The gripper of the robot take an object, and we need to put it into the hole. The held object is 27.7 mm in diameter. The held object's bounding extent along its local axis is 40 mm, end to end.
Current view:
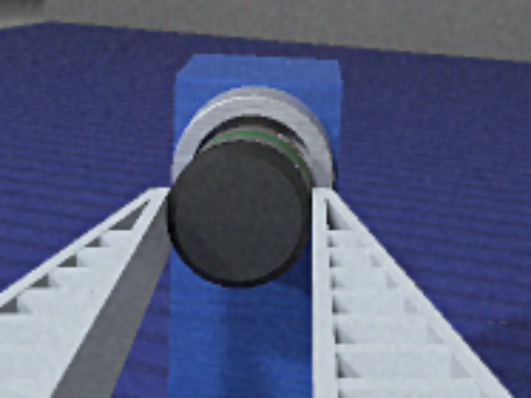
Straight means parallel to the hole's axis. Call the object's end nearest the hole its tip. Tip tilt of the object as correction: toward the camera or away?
As correction, the tip should be tilted 7° toward the camera.

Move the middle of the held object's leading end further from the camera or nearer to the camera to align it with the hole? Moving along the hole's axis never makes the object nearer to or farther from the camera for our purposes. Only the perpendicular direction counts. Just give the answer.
nearer

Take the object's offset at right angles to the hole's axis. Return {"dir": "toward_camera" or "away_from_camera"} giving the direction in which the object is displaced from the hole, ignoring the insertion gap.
{"dir": "away_from_camera"}
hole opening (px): [252, 175]
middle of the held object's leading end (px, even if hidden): [251, 183]
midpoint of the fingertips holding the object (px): [241, 217]
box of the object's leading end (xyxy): [200, 133, 302, 234]
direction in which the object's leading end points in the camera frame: [0.00, -0.05, 1.00]
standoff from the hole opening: 3 mm
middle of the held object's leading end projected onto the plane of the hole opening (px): [252, 180]
